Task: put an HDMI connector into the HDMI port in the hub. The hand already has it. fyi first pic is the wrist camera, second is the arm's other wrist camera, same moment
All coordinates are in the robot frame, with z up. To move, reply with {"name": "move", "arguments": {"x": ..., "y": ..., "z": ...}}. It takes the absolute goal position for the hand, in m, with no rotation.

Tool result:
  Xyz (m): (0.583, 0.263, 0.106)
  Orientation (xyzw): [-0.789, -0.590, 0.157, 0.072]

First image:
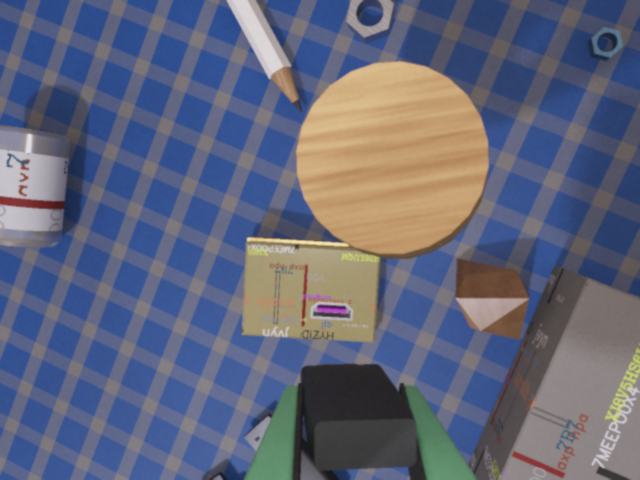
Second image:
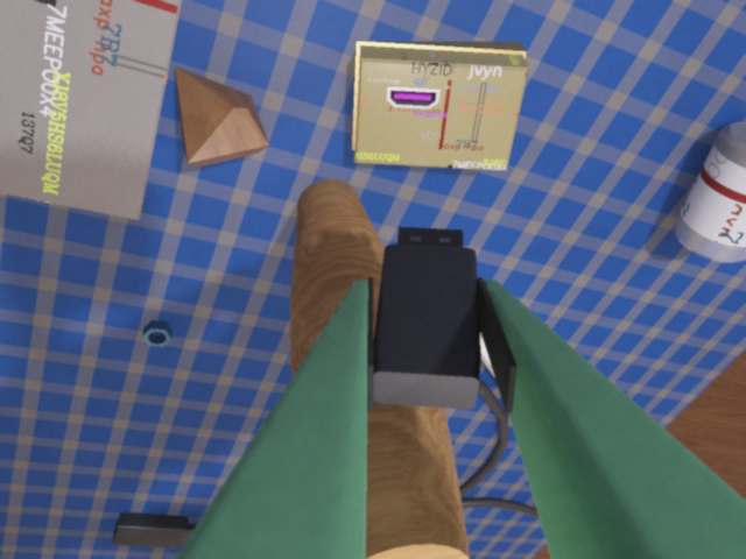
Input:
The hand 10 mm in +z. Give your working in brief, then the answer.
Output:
Now at (0.583, 0.263, 0.106)
Move by (0.000, 0.000, 0.010)
x: 0.583 + 0.000 = 0.583
y: 0.263 + 0.000 = 0.263
z: 0.106 + 0.010 = 0.116
=> {"name": "move", "arguments": {"x": 0.583, "y": 0.263, "z": 0.116}}
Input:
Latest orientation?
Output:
[-0.789, -0.590, 0.157, 0.072]
